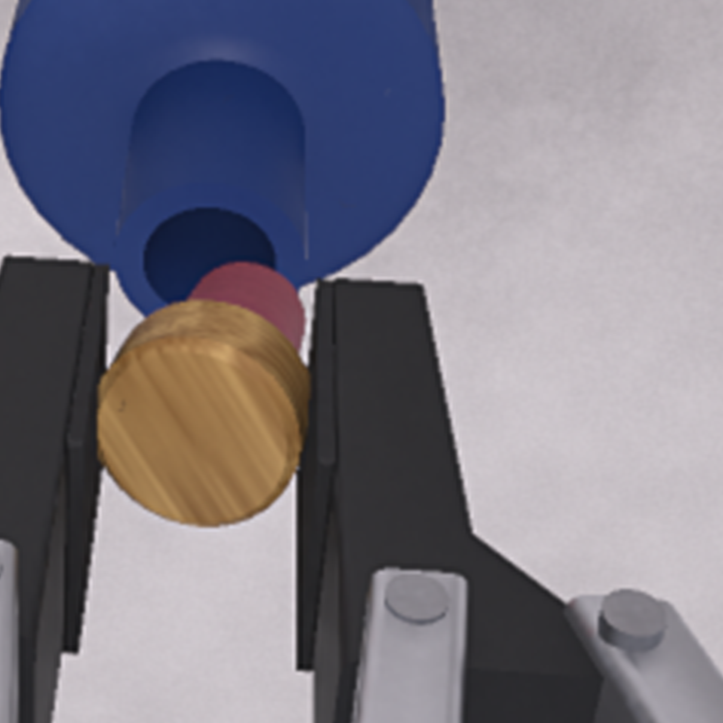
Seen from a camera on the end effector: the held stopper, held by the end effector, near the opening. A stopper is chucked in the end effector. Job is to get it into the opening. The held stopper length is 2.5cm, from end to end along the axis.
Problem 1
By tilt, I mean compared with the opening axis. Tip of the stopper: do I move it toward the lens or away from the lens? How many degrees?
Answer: Toward the lens, 11°
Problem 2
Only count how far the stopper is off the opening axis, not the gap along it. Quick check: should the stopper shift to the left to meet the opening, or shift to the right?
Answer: It should shift to the left.
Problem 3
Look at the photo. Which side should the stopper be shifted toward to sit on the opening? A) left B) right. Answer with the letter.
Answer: A
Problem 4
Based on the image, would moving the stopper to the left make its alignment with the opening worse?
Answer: No
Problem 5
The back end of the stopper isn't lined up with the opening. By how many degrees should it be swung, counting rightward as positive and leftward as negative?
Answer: +10°
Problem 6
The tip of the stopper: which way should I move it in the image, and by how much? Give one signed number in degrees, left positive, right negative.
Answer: 10°
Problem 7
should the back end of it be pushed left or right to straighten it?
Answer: right
